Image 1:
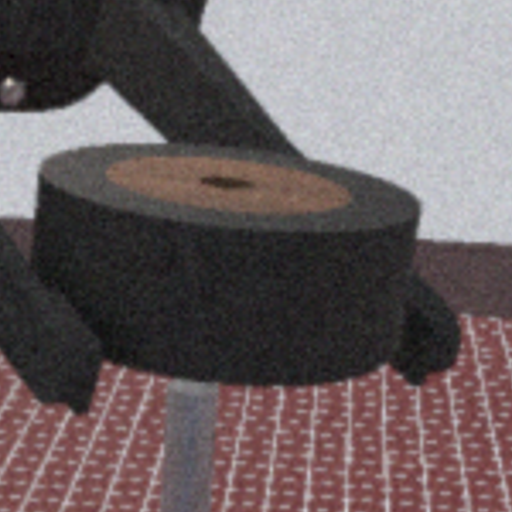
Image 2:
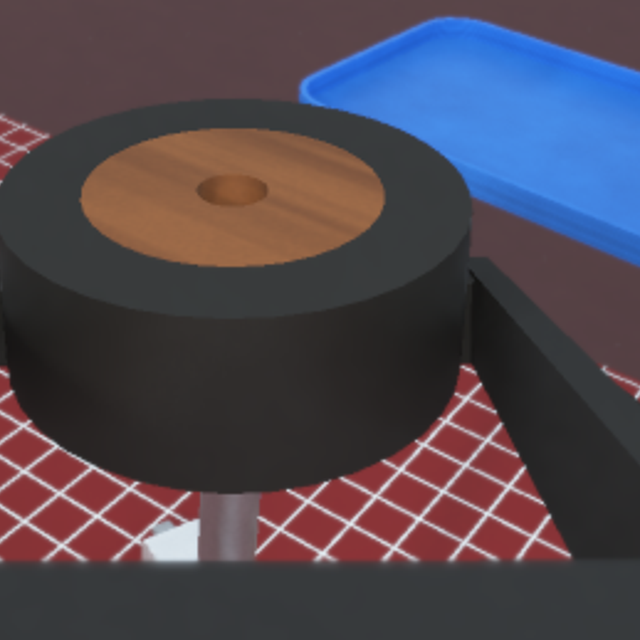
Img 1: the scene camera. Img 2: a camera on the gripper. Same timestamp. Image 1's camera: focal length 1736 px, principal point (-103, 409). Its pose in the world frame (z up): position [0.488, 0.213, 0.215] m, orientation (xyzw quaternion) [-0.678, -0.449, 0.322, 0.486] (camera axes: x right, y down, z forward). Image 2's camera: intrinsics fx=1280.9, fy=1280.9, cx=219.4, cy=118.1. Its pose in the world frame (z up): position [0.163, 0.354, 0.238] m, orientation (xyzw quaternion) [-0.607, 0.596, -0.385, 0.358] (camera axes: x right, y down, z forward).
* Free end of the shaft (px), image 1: (192, 386)
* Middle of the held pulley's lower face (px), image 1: (208, 326)
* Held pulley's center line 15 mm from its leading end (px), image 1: (221, 224)
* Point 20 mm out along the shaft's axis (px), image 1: (200, 252)
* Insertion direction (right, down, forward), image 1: [0.00, 0.95, 0.32]
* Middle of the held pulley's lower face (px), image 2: (233, 349)
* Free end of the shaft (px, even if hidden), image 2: (234, 426)
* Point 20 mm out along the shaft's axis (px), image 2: (242, 286)
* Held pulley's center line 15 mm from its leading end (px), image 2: (232, 237)
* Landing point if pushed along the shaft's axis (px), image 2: (229, 413)
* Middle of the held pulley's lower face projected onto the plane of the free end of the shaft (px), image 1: (204, 390)
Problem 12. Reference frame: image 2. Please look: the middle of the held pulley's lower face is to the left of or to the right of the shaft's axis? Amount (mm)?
0.6 mm left
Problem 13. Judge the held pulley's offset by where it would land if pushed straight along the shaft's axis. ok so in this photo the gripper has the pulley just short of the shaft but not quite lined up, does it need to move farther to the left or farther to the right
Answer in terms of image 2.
farther to the right
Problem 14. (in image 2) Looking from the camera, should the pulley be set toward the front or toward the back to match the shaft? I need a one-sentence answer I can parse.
It should be set toward the front.
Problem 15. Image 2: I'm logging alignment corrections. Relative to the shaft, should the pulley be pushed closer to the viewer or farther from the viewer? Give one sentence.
It should be pushed closer to the viewer.
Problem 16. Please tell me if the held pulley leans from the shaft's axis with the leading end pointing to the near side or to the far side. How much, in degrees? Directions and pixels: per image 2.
3 deg to the near side
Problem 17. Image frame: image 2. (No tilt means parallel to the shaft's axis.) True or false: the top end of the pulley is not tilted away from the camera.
False
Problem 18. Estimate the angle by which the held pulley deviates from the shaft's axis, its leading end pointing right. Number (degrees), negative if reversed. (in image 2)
3
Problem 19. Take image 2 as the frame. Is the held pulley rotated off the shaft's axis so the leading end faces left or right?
Right
